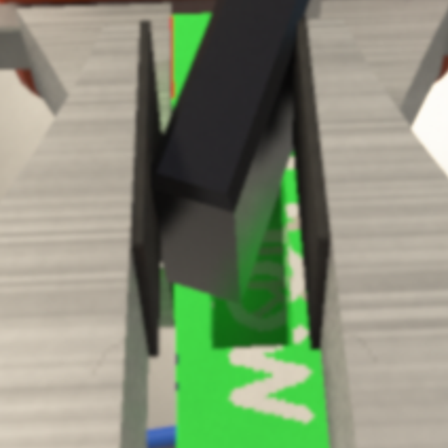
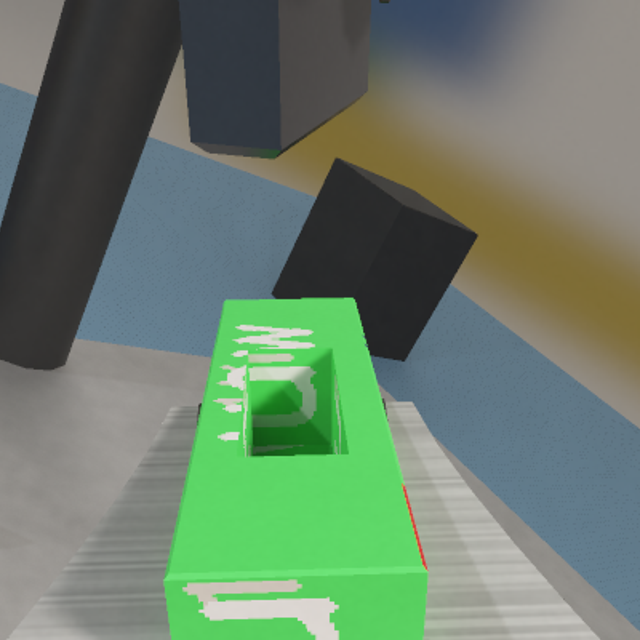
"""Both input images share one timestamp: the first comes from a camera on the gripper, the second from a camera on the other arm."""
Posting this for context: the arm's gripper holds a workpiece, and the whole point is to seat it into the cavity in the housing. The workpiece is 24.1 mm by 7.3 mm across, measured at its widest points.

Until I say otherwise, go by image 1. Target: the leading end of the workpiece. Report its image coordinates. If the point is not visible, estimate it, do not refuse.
(244, 183)
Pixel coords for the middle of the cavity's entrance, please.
(248, 236)
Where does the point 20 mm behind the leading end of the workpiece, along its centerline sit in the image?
(240, 86)
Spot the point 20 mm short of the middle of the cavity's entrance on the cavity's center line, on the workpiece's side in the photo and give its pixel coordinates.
(248, 189)
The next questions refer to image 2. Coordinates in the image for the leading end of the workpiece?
(290, 125)
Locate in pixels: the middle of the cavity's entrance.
(291, 394)
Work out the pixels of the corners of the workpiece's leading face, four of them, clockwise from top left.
(207, 153), (302, 98), (355, 102), (274, 159)
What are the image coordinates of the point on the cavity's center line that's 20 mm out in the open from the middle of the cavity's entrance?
(285, 186)
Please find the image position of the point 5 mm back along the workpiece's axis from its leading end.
(289, 60)
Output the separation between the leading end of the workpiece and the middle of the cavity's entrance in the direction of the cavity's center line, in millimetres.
24.9 mm
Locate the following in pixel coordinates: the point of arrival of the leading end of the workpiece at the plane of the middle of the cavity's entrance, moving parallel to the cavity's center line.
(296, 391)
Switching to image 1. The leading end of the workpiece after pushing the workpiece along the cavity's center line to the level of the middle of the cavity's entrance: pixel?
(244, 243)
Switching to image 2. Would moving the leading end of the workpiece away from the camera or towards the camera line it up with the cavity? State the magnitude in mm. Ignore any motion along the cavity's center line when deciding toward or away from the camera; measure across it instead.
towards, 0.8 mm
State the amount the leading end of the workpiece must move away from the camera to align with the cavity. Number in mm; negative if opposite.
-0.8
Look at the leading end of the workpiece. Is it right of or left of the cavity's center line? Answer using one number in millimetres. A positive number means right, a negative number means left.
+0.5
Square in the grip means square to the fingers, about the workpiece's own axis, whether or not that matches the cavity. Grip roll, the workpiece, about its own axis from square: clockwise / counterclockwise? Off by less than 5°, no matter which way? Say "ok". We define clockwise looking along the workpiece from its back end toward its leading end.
clockwise
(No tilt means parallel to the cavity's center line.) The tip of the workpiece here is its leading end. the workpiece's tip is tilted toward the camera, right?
no
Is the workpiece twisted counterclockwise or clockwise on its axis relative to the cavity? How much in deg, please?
clockwise, 20°
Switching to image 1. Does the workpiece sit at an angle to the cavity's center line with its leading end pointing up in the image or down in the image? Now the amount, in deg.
down, 6°
